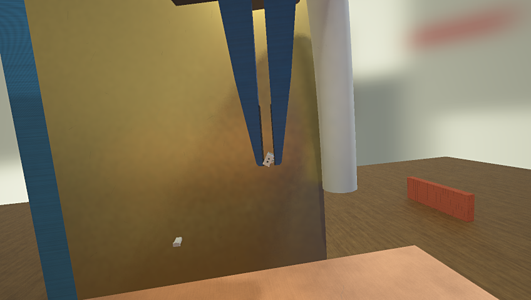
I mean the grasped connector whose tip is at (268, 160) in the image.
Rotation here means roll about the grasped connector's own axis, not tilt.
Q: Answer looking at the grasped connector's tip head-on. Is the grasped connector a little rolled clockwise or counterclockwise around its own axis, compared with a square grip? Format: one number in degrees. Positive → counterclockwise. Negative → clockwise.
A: -28

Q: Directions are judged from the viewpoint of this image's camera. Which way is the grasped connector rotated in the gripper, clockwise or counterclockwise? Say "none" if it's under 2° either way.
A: Clockwise
